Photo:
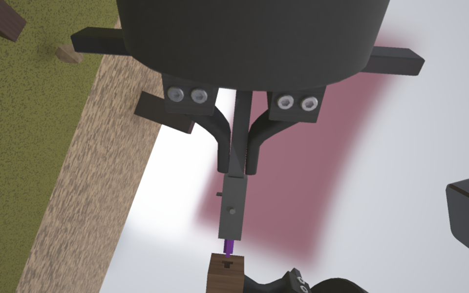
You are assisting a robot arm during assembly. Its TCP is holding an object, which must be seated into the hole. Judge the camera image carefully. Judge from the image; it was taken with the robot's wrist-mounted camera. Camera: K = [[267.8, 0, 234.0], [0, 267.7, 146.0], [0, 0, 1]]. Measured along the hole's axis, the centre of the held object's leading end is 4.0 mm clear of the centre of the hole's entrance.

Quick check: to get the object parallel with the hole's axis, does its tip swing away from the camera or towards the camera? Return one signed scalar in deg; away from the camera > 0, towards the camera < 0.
0
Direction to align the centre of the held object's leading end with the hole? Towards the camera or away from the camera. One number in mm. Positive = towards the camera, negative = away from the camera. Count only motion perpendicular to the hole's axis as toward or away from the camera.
2.2
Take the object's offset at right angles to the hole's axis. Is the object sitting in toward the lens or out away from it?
out
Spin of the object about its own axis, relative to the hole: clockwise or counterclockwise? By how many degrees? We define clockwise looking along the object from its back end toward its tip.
Unclear from this view: probably between 30 deg clockwise and 10 deg counterclockwise. I'd look again from closer, or from another side.
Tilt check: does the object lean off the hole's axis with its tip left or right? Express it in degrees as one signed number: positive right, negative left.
0
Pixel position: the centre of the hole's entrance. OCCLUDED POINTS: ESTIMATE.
(226, 264)
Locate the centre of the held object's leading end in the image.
(227, 254)
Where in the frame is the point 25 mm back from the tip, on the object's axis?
(232, 208)
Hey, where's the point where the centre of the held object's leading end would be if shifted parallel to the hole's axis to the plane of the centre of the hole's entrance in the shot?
(227, 261)
